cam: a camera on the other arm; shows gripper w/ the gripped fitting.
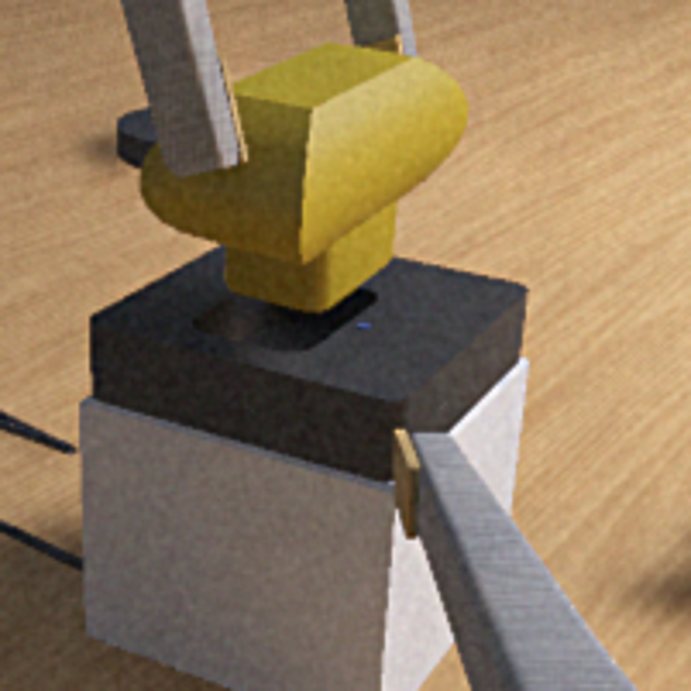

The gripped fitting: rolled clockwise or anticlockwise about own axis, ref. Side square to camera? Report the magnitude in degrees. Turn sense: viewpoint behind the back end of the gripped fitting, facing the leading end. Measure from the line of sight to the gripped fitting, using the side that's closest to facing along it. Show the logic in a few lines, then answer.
Across its leading end, its midline runs from (263, 261) to (359, 285)
Square to the camera, that would run from (256, 270) to (364, 276)
So it's rolled about 27° clockwise
Final answer: clockwise, 27 deg
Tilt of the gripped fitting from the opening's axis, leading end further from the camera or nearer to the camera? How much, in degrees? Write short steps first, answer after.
If it were straight, the gripped fitting would be seen about 69° from end-on
It's seen about 67° from end-on
Its back end leans 69 - 67 = 2° nearer to the camera, so its leading end points further from the camera
Final answer: further, 2 deg
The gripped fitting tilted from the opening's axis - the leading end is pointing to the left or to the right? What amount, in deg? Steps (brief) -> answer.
Leading end at (310, 273)
30 mm back along its center line: (320, 85)
If it were straight, that would be at (319, 83)
The difference has a component of 1.1 px to the right
At about 6.76 px/mm, that's 1.1 / 6.76 = 0.2 mm
Its back end leans asin(0.2 / 30) = 0° that way
Final answer: 0 deg
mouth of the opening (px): (288, 309)
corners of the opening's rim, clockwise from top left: (180, 326), (276, 268), (388, 293), (301, 357)
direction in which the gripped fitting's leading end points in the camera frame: [-0.04, 0.88, 0.48]
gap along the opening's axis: 7.2 mm
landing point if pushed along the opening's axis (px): (308, 315)
